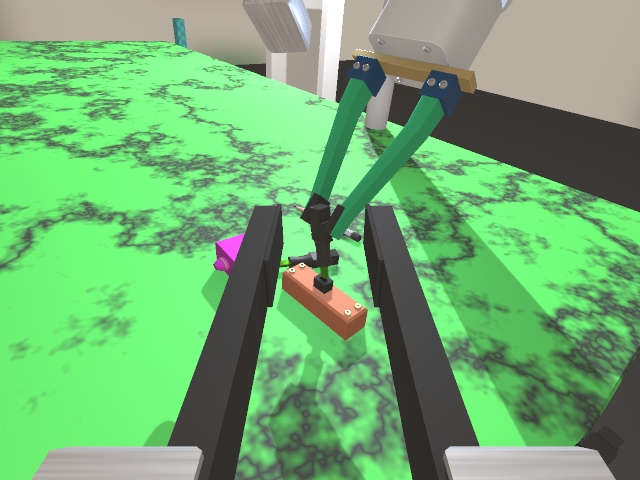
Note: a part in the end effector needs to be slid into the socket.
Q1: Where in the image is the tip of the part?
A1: [325, 277]

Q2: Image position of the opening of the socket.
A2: [323, 279]

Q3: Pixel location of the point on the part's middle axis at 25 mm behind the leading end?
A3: [322, 246]

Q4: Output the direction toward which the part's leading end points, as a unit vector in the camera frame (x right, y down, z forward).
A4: [0.07, 0.90, 0.42]

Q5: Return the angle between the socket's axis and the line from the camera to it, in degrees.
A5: 51

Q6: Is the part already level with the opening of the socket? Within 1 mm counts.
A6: yes

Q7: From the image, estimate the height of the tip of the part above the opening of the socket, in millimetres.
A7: 0.7

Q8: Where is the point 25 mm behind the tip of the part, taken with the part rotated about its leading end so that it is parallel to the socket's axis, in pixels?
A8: [328, 249]

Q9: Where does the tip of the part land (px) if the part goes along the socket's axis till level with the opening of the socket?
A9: [325, 278]

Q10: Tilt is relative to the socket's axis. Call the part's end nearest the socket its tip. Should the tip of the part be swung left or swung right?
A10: It should be swung left.

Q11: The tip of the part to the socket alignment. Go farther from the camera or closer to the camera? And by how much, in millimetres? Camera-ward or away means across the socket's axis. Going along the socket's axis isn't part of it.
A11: 1.1 mm closer

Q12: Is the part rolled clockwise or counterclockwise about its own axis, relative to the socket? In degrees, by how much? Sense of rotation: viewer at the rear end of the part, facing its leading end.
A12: Unclear from this view: somewhere between 13 deg clockwise and 28 deg counterclockwise. A closer look or another angle would help.

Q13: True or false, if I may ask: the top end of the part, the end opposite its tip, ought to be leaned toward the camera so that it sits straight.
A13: True
